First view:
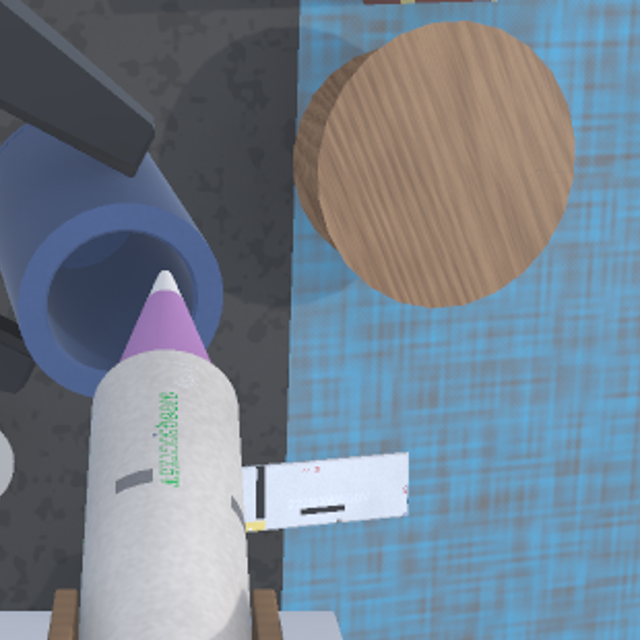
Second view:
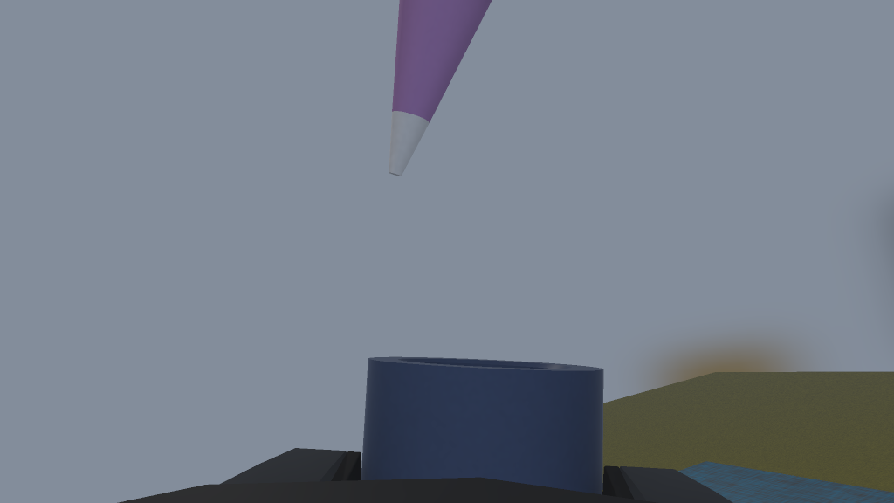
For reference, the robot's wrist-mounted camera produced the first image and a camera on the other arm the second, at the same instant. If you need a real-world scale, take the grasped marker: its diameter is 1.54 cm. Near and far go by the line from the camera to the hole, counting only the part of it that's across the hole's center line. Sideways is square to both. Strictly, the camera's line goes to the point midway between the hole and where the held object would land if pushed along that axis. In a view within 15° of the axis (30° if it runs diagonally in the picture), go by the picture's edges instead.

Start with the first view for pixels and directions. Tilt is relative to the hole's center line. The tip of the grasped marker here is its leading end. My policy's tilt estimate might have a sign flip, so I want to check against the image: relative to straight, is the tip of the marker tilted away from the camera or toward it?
The tip is tilted toward the camera.

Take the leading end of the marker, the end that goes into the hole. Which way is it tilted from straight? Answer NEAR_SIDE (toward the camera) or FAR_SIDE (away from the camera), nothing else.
NEAR_SIDE

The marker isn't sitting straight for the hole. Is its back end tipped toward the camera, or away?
Away

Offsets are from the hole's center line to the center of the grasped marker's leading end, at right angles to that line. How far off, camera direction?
10 mm too close to the camera.

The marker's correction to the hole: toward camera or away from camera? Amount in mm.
Away from camera, 10 mm.

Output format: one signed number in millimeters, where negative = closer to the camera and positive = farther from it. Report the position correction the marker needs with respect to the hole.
10

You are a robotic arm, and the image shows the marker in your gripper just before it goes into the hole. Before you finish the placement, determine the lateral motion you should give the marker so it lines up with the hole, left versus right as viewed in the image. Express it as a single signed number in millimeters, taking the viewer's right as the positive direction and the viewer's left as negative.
-6 mm

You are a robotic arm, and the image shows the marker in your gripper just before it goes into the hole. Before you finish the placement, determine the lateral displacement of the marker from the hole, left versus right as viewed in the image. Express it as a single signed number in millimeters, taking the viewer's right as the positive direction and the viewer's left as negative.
+6 mm

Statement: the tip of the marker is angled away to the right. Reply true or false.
true

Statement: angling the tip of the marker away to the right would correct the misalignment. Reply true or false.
false
